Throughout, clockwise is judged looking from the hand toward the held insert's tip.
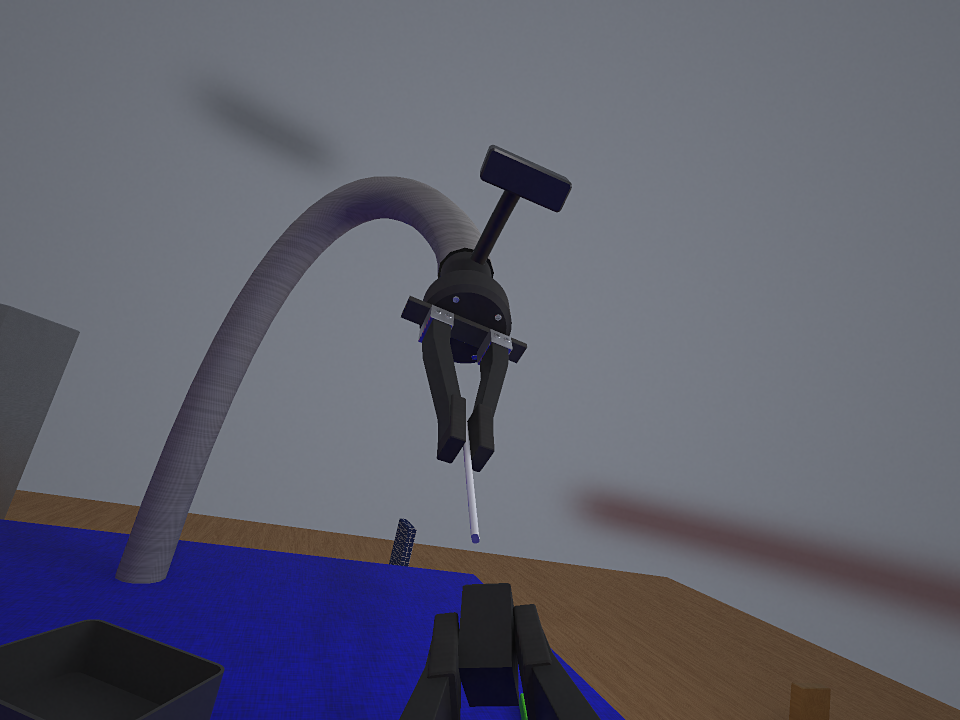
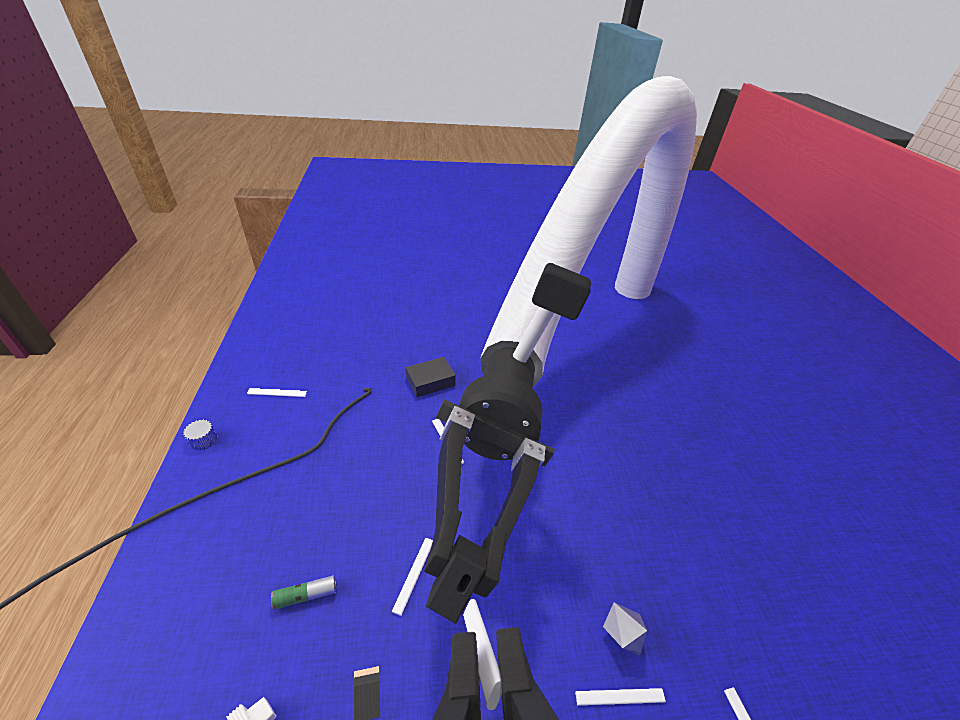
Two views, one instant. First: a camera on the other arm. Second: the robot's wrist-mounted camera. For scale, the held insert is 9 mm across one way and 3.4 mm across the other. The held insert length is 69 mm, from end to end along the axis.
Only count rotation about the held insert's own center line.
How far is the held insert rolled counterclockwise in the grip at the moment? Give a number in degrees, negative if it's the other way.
-32

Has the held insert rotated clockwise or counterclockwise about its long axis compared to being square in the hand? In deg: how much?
clockwise, 32°
